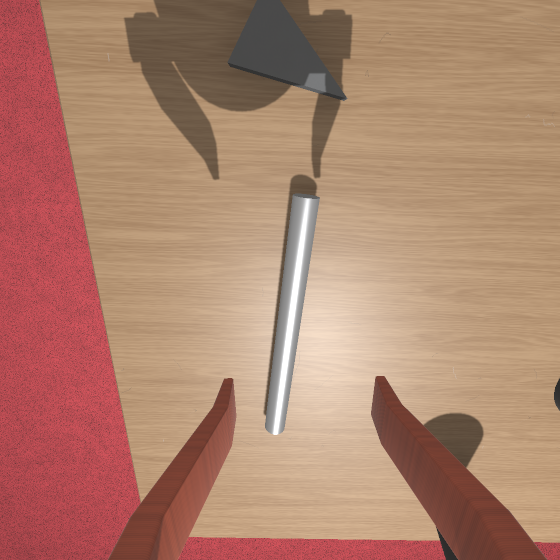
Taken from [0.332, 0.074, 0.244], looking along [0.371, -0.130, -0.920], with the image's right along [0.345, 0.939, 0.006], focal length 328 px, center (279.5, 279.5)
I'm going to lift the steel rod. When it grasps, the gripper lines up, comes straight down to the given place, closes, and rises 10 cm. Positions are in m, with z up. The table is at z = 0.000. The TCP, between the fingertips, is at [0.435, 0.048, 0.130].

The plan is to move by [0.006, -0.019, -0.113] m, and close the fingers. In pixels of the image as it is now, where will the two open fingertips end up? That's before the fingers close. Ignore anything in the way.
[233, 305] and [312, 303]

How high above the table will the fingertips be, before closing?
0.016 m

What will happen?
It slips out as the fingers close.

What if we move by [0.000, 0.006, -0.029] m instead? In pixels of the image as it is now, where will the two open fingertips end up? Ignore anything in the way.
[252, 355] and [370, 353]

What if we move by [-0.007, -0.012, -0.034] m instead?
[217, 349] and [332, 347]
